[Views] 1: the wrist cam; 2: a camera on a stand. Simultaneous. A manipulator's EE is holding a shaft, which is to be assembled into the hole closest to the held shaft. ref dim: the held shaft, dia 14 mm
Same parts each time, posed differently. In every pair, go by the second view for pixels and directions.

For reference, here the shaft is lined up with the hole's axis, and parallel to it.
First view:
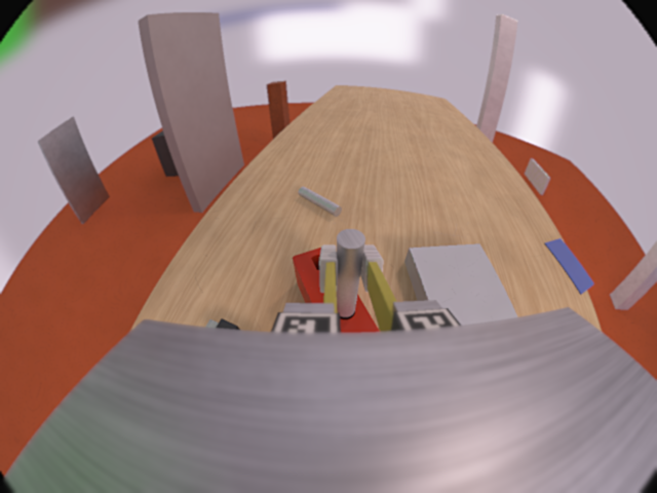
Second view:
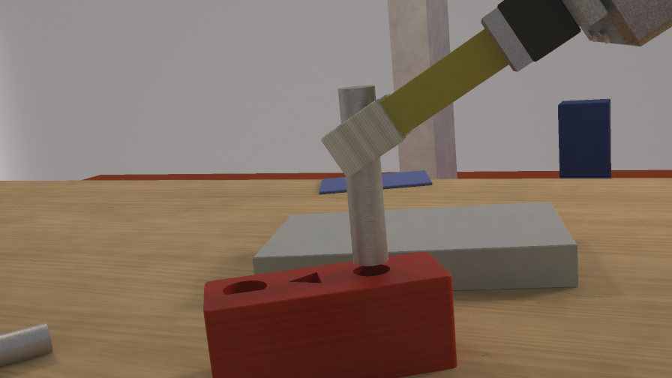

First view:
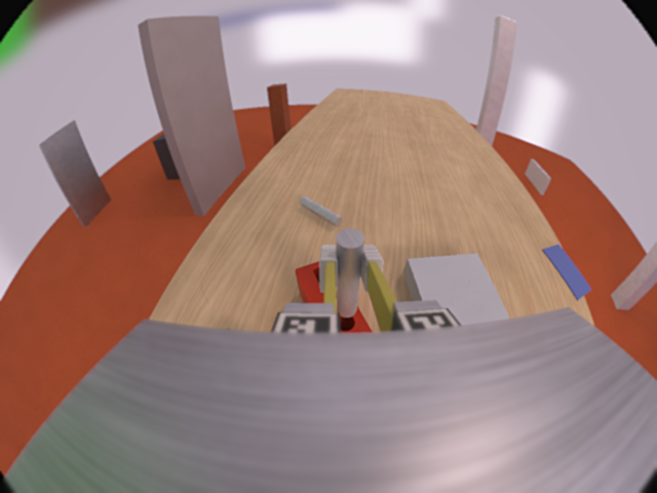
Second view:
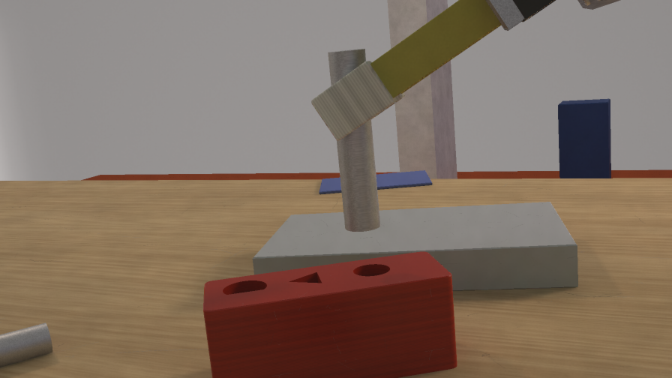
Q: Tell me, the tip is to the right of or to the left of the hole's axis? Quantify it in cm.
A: Left, 0.20 cm
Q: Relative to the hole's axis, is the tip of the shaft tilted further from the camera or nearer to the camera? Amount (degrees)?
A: Further, 1°
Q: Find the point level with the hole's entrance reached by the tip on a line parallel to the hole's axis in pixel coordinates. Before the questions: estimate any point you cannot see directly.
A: (366, 269)

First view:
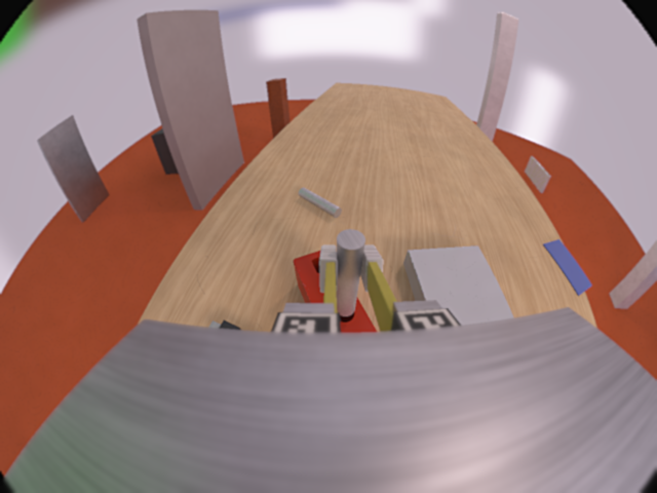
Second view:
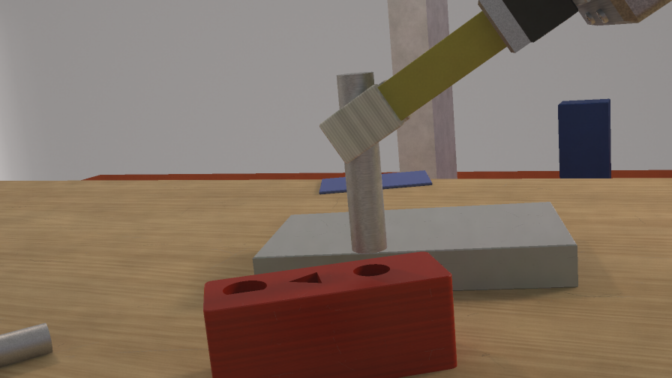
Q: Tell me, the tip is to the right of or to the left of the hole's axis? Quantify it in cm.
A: Left, 0.01 cm
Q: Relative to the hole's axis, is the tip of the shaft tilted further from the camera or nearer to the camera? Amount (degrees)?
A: 0°
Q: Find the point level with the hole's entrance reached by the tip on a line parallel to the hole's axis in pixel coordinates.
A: (371, 270)

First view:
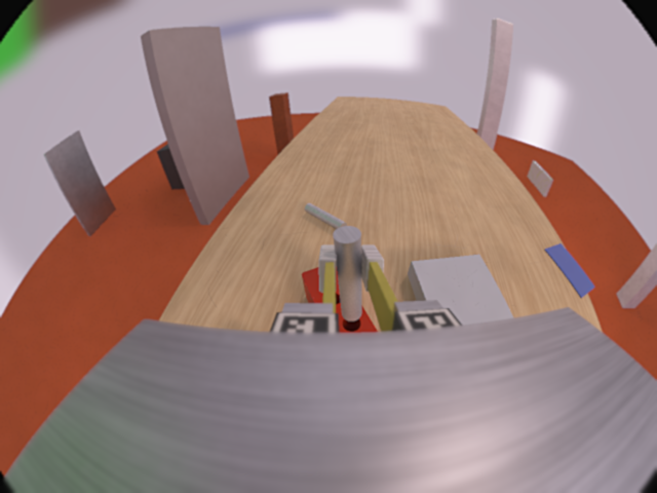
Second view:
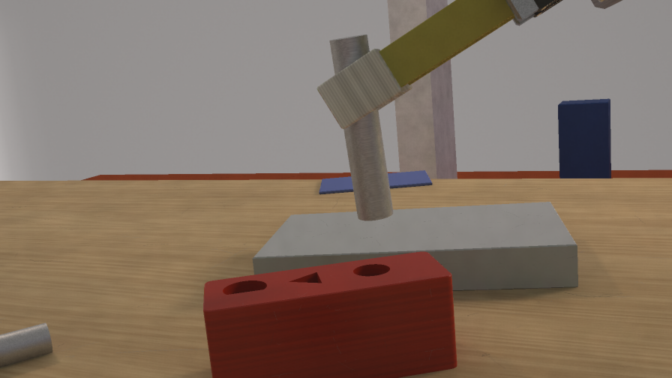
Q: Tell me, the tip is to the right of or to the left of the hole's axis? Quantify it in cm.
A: Right, 0.33 cm
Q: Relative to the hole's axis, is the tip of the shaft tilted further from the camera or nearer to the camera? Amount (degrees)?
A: Further, 2°
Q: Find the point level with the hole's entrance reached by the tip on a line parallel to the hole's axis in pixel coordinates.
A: (380, 270)

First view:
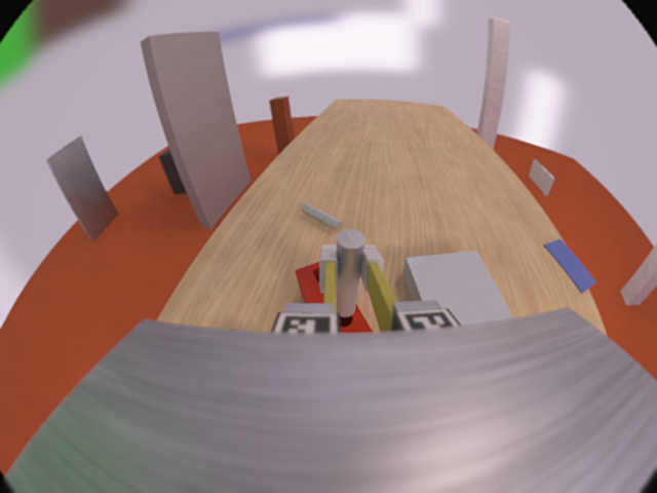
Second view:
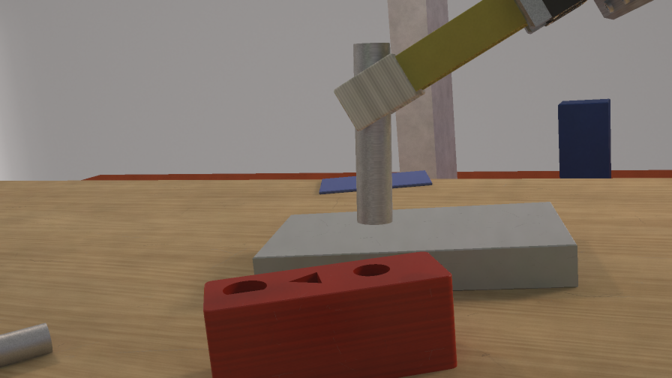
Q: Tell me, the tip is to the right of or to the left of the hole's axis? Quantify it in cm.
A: Right, 0.29 cm
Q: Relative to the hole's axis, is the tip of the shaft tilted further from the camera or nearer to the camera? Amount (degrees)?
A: Nearer, 2°
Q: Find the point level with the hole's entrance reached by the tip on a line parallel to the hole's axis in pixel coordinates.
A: (378, 268)

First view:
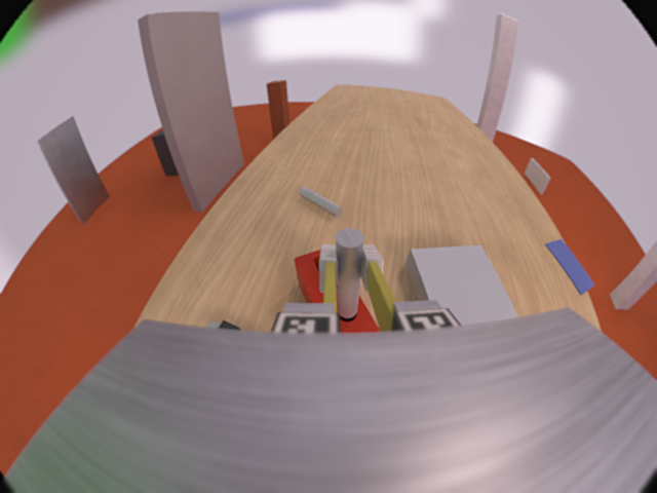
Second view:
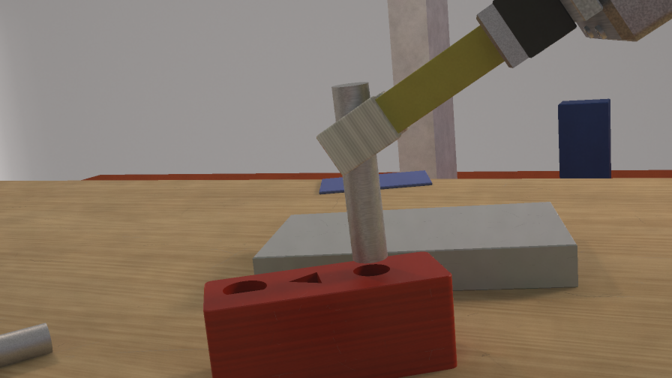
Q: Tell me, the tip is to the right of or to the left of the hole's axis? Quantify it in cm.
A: Left, 0.01 cm
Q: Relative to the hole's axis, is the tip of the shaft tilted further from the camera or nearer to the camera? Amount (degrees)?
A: Further, 1°
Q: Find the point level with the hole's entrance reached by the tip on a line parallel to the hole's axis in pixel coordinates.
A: (371, 270)
